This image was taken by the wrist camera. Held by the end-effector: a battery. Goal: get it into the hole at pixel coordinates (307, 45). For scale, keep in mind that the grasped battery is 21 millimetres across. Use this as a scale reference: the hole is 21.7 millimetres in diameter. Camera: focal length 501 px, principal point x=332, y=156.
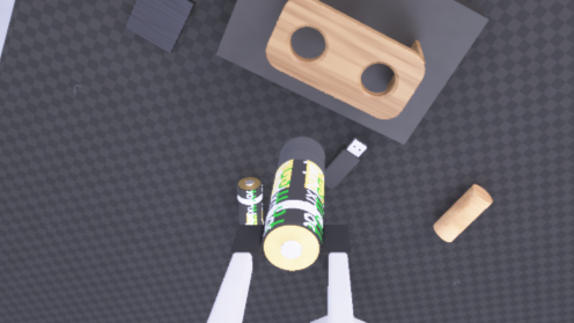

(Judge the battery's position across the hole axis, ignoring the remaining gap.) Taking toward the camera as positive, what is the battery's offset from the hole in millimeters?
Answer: -21.3 mm

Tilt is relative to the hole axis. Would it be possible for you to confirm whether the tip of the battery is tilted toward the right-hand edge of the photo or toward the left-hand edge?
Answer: It is tilted toward the left-hand edge.

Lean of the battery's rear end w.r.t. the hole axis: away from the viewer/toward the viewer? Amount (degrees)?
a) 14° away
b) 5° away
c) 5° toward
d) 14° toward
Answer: c

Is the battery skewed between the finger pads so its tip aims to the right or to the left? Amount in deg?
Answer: 0°
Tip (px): x=302, y=156
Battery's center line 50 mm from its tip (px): x=295, y=216
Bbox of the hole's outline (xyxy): [289, 27, 325, 62]
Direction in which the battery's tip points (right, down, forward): [0.00, -0.45, 0.89]
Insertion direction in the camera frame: [0.06, -0.52, 0.85]
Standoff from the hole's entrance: 88.5 mm
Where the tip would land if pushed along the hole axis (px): x=317, y=82
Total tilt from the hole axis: 6°
